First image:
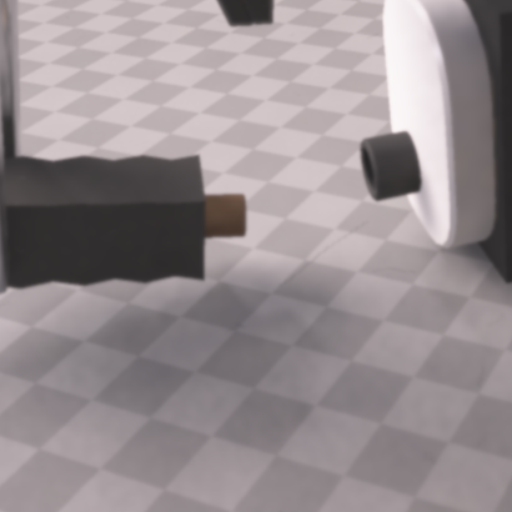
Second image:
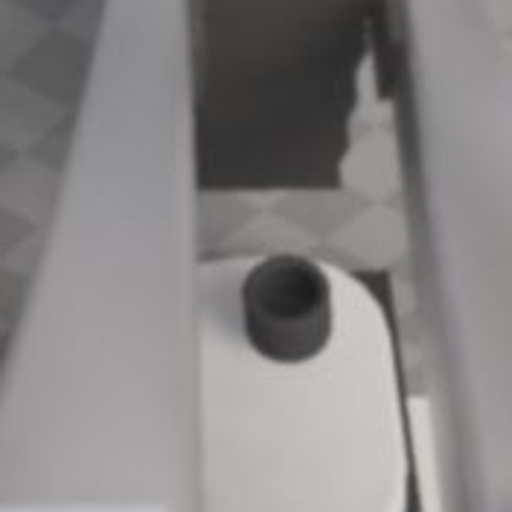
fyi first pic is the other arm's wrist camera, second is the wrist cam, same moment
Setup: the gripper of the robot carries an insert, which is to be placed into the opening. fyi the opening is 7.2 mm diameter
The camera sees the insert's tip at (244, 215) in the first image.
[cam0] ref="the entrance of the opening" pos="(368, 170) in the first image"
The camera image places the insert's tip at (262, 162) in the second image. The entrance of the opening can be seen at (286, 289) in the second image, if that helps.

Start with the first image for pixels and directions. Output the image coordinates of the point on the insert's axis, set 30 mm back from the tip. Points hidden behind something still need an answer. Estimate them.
(31, 220)
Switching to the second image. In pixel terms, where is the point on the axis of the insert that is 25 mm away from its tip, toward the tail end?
(275, 29)
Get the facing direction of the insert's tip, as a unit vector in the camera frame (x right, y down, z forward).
[0.01, 0.59, 0.81]
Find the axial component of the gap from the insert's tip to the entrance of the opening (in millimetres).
20.4 mm
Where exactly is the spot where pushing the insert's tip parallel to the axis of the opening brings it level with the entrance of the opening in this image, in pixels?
(269, 275)
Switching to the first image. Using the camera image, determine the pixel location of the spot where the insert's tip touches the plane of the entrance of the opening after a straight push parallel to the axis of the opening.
(372, 187)
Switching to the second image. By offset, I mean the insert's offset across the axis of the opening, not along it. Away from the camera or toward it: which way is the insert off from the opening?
away
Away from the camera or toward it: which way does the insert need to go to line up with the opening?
toward
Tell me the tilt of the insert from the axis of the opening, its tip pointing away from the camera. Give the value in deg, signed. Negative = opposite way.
+10
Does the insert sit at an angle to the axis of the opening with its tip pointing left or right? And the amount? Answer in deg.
left, 5 degrees
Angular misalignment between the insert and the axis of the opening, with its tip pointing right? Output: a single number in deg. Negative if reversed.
-5
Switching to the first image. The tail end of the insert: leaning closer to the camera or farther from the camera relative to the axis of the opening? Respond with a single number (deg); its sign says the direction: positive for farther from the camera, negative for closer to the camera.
-1
